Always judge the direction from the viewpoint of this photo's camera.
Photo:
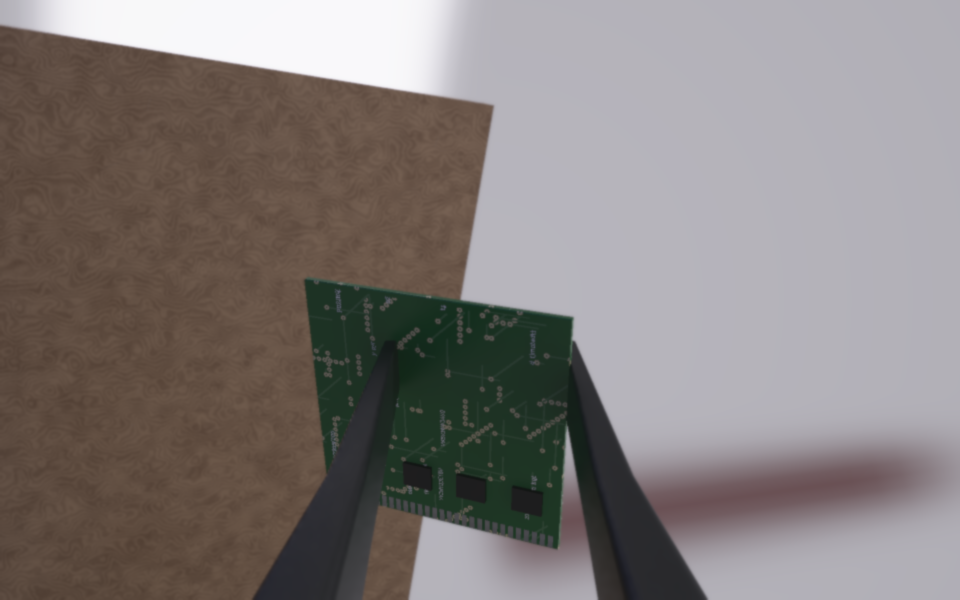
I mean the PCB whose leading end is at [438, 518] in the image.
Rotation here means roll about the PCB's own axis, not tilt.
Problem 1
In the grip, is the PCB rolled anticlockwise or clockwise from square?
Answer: clockwise

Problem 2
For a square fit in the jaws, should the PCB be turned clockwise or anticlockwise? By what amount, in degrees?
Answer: 19 degrees anticlockwise
